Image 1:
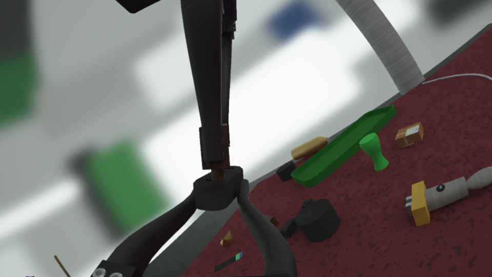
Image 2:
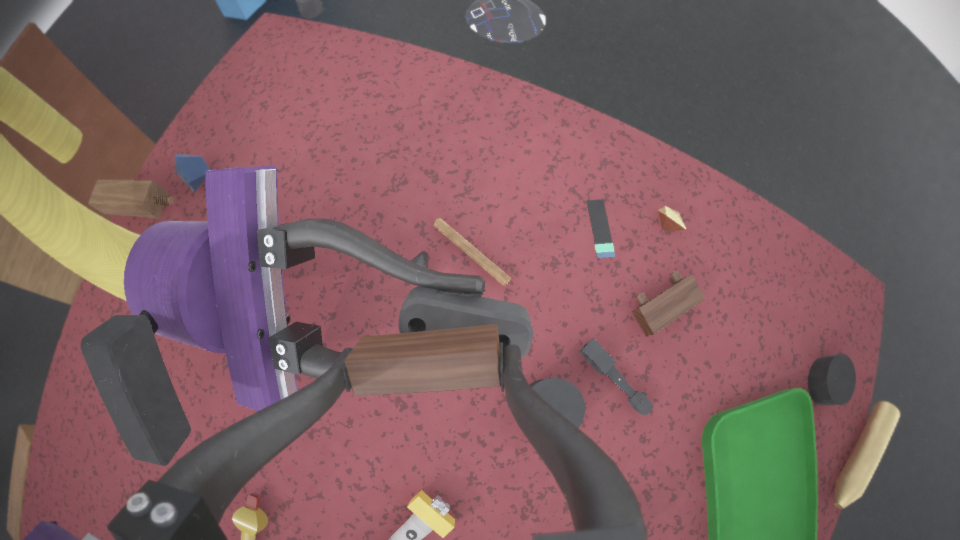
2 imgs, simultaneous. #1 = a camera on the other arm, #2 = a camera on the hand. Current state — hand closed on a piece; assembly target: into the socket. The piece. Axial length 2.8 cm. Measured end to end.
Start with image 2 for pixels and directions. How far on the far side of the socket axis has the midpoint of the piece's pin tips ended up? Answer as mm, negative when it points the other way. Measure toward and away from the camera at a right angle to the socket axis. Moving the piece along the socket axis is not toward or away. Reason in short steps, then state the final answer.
Image 2: leading end at (433, 338), socket at (459, 334)
Image 1: leading end at (219, 172), socket at (221, 173)
Let g be the gap along the axis, d the offset away from image 2's camera, and s the offset to the right in image 2
s ≈ -9.3 mm
In image 2 it looks 2.5 mm out along the axis: 0.43 g + 0.9 d + 0.06 s = 2.5
In image 1 it looks 0.7 mm out along the axis: 0.98 g - 0.08 d + 0.2 s = 0.7
Solving: g = 2.8 mm, d = 2.1 mm
=> 2.1
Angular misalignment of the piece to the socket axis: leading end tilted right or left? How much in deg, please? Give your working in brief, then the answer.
Leading end at (433, 338)
20 mm back along its center line: (424, 363)
If it were straight, that would be at (427, 363)
The difference has a component of 2.3 px left
At about 2.99 px/mm, that's 2.3 / 2.99 = 0.8 mm
Its tail end leans asin(0.8 / 20) = 2° that way, so its leading end points right
=> 2 deg right
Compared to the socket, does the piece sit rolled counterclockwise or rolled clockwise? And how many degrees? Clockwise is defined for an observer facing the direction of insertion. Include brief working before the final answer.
Across its leading end, its midline runs from (384, 342) to (485, 333)
Matched to the socket, that would run from (383, 326) to (484, 348)
So it's rolled about 19° counterclockwise
=> 19 deg counterclockwise
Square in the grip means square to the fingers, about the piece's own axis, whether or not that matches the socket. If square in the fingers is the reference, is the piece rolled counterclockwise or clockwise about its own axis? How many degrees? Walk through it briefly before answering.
Across its leading end, its midline runs from (384, 342) to (485, 333)
Square in the fingers, that would run from (383, 339) to (485, 336)
So it's rolled about 4° counterclockwise
=> 4 deg counterclockwise
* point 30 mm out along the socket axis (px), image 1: (218, 126)
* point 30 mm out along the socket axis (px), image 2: (454, 374)
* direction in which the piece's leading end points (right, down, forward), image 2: [0.05, -0.27, 0.96]
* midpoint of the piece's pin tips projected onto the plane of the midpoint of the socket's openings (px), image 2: (434, 335)
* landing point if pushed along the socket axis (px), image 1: (219, 177)
